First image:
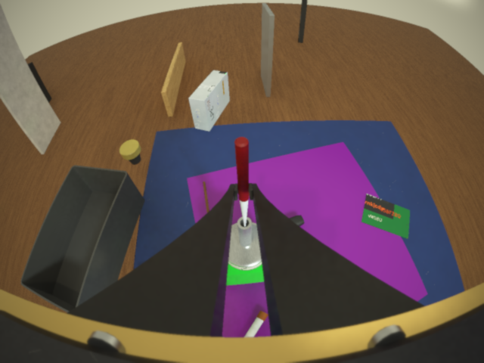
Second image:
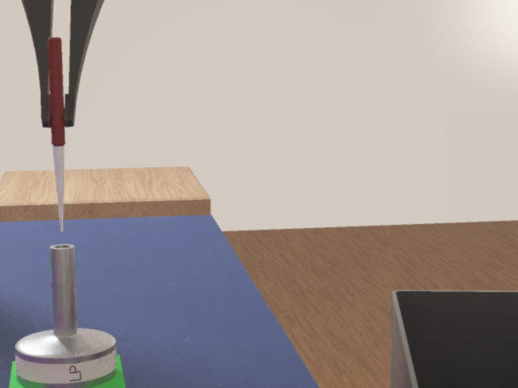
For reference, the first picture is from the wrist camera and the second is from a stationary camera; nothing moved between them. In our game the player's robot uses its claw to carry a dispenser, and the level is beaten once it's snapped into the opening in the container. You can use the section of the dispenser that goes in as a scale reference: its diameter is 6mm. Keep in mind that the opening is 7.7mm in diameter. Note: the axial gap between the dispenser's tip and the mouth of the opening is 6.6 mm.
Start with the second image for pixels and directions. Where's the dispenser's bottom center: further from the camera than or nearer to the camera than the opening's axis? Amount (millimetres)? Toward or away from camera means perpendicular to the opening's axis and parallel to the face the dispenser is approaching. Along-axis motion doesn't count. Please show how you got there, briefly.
The second image: bottom at (61, 231), opening at (62, 246)
The first image: bottom at (244, 225), opening at (244, 222)
Let g be the gap along the axis, d the offset away from the second image's camera, and s the offset to the right in the second image
s ≈ 0.1 mm
In the second image it looks 7.6 mm out along the axis: 0.98 g + 0.2 d = 7.6
In the first image it looks -2.4 mm out along the axis: 0.42 g - 0.9 d - 0.06 s = -2.4
Solving: g = 6.6 mm, d = 5.7 mm
So: 5.7 mm further
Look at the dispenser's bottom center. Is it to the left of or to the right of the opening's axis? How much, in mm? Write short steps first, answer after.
Bottom at (61, 231), opening at (62, 246)
Gap along the axis ≈ 6.6 mm
Pushed straight in, it lands at (62, 244)
Its miss has a component of 0.2 px to the right
Scale that way ≈ 2.03 px/mm
Offset = 0.2 / 2.03 = 0.1 mm
So: 0.1 mm right
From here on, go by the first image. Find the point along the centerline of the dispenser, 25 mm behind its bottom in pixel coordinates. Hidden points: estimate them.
(244, 211)
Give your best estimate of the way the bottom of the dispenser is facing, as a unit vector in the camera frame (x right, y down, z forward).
[0.03, 0.57, 0.82]
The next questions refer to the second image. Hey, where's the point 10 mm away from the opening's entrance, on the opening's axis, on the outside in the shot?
(61, 227)
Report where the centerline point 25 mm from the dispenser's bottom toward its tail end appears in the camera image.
(59, 182)
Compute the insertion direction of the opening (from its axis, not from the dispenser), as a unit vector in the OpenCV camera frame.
[0.01, 0.99, 0.16]
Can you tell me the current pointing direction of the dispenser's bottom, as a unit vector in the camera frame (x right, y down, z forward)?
[0.01, 0.99, 0.16]
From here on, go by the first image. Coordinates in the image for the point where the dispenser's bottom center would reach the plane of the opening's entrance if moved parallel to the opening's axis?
(245, 229)
